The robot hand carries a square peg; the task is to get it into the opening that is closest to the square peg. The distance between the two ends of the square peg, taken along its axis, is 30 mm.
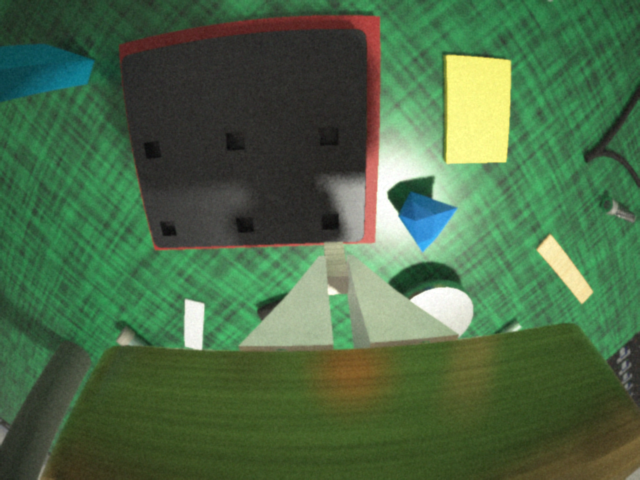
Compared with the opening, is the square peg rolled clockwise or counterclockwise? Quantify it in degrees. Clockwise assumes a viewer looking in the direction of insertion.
0°
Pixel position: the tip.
(333, 250)
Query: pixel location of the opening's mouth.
(330, 222)
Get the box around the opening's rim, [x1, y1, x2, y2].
[321, 214, 338, 230]
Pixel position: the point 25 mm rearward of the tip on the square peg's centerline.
(336, 279)
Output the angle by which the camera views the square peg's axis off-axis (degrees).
30°
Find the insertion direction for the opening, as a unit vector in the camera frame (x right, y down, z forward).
[-0.02, -0.47, 0.88]
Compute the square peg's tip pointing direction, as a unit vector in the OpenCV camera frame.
[-0.02, -0.47, 0.88]
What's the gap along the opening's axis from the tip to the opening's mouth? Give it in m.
0.0337 m
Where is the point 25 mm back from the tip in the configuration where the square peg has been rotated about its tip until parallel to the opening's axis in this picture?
(336, 279)
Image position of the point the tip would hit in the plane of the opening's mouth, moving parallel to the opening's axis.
(330, 221)
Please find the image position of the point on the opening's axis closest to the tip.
(333, 251)
